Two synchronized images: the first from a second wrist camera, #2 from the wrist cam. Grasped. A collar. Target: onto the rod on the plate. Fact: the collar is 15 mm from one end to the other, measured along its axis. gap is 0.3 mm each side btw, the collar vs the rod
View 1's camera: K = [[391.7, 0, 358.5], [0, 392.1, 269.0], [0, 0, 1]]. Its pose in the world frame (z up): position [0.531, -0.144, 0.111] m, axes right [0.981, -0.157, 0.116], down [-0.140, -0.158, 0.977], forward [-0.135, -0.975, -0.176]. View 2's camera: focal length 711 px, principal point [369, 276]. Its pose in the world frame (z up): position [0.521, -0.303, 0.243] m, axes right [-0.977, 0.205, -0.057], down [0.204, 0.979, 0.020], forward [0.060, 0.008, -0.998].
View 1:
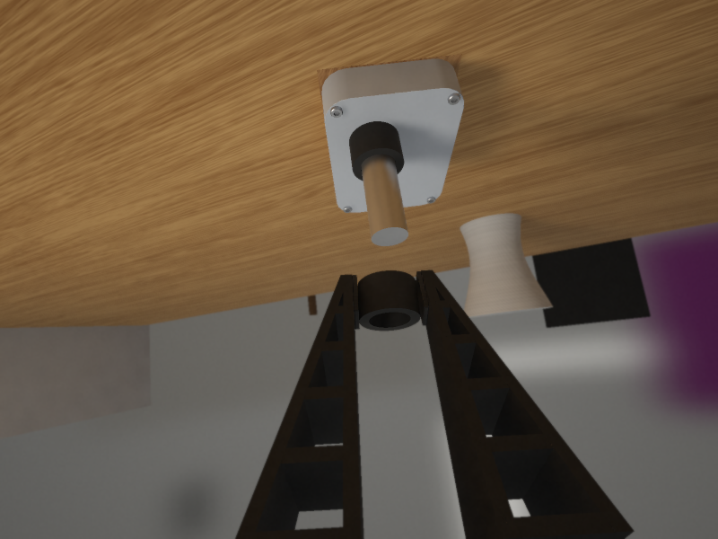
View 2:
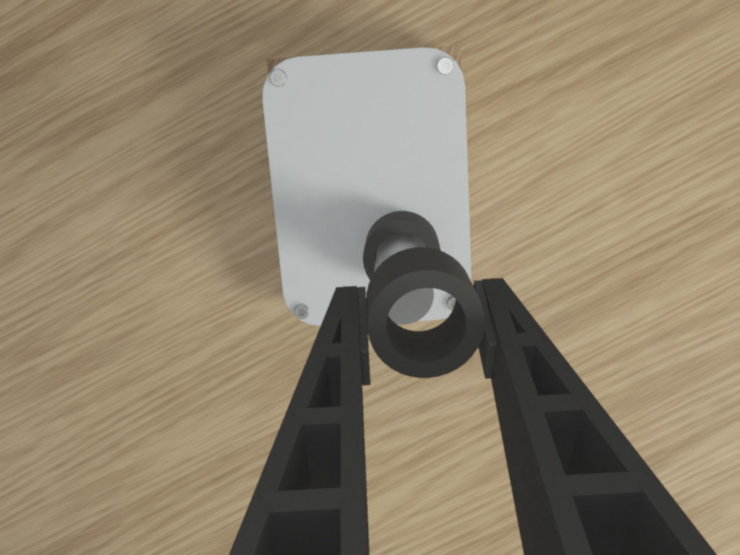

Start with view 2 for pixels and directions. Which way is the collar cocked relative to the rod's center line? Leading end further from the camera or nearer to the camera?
Nearer
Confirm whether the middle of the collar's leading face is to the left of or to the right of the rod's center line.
Right
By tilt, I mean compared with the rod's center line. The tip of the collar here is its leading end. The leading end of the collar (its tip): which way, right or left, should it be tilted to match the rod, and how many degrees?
Right, 3°
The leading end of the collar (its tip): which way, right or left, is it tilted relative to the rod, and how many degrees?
Left, 3°
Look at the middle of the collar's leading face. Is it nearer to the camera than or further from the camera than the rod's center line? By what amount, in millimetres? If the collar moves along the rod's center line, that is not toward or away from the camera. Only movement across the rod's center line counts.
Nearer, 4.8 mm
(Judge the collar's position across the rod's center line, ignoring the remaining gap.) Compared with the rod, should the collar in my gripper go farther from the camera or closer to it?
It should go farther from the camera.
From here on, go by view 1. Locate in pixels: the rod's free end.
[389, 237]
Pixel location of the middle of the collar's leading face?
[386, 284]
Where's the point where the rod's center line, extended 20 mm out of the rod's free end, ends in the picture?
[397, 283]
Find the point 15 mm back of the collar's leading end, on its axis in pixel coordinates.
[389, 320]
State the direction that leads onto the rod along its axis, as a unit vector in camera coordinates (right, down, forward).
[-0.11, -0.90, 0.42]
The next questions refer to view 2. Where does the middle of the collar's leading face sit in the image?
[419, 297]
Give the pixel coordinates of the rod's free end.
[402, 295]
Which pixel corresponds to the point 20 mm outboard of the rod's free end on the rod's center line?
[403, 322]
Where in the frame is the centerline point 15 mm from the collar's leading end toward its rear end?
[426, 325]
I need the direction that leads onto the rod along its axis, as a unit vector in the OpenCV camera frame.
[0.04, -0.27, 0.96]
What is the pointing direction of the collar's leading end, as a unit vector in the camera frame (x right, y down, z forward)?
[-0.02, -0.33, 0.94]
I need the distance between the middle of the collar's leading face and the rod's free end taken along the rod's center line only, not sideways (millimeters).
17.9 mm
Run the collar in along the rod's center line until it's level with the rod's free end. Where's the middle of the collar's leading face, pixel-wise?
[417, 275]
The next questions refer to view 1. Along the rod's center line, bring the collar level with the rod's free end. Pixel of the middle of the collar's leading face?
[380, 243]
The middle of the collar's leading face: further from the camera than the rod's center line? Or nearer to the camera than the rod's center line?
Further
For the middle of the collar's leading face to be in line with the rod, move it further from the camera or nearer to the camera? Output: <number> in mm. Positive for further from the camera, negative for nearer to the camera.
-4.4
